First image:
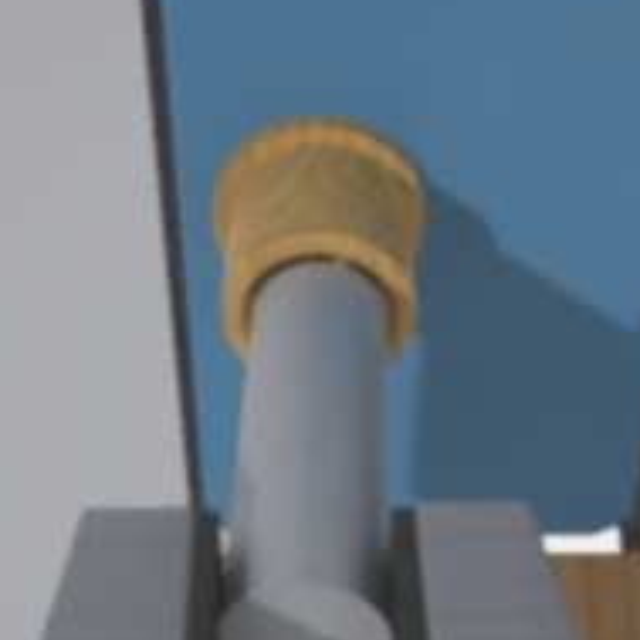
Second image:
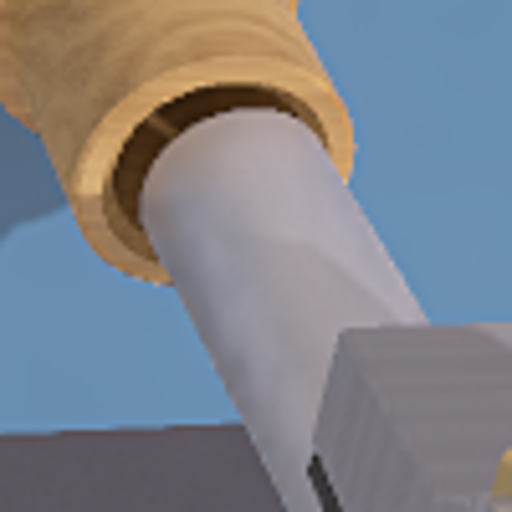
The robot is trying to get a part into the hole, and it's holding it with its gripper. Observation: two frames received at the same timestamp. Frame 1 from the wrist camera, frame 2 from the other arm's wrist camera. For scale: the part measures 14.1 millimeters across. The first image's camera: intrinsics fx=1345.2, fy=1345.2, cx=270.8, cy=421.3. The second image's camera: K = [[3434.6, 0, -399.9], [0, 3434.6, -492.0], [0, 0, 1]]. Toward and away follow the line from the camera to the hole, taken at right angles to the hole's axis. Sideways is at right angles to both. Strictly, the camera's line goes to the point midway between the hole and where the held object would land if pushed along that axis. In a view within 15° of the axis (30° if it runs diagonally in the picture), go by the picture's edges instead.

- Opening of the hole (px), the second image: (215, 176)
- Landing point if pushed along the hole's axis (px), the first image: (319, 310)
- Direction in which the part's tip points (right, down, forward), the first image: [0.05, -0.64, 0.76]
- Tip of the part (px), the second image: (234, 189)
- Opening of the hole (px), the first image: (318, 317)
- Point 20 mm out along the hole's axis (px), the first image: (319, 442)
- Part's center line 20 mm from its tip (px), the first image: (313, 440)
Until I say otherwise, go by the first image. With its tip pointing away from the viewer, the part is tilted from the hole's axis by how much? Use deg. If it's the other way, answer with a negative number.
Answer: +1.5
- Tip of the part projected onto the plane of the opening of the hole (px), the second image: (228, 176)
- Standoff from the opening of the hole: 1 mm
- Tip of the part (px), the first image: (319, 318)
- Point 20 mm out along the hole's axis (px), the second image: (307, 367)
